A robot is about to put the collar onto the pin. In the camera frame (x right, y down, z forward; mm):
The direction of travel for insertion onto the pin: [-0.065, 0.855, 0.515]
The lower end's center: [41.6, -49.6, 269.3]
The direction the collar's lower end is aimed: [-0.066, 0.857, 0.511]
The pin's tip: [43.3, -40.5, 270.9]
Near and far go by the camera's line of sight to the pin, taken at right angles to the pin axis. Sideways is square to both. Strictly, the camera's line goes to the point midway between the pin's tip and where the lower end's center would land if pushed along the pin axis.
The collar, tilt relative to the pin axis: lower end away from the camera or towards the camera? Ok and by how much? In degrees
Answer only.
0°

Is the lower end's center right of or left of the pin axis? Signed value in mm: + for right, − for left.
-2.8

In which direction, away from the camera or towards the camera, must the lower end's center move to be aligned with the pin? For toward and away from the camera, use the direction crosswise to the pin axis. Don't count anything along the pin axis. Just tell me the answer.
towards
